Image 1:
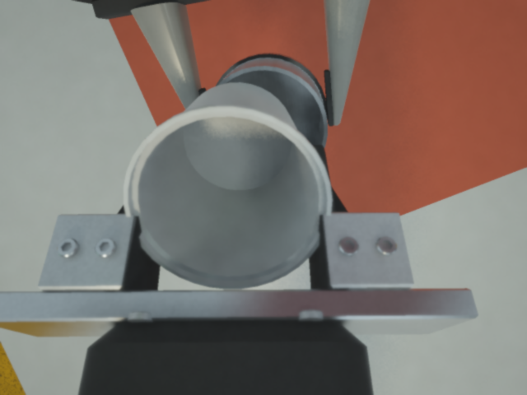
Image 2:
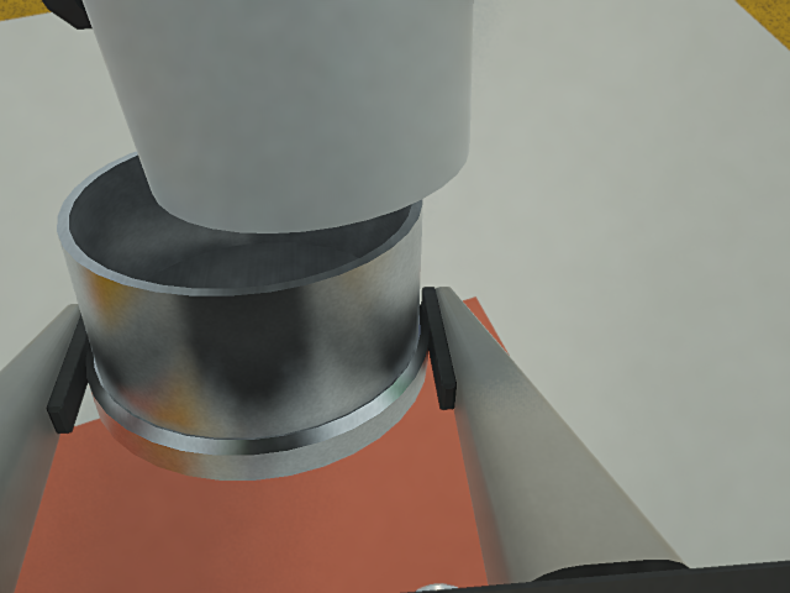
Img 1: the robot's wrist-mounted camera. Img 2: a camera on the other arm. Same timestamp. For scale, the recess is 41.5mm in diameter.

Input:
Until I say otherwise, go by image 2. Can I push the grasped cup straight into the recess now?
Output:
No. Tilt the grasped cup's rear end 5 degrees right, pivoting on its leading end. Shift the grasped cup 8.4 mm left. Then guide it straight in.
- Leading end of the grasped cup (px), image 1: [238, 140]
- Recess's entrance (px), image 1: [263, 132]
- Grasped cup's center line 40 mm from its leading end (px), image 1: [230, 194]
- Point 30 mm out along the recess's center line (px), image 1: [255, 165]
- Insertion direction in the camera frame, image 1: [0.09, -0.46, 0.88]
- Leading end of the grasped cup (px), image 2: [311, 154]
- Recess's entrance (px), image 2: [246, 195]
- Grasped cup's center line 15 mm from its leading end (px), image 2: [291, 27]
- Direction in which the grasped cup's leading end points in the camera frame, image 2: [0.08, 0.82, 0.56]
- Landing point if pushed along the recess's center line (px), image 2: [313, 192]
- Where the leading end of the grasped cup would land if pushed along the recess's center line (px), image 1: [240, 136]
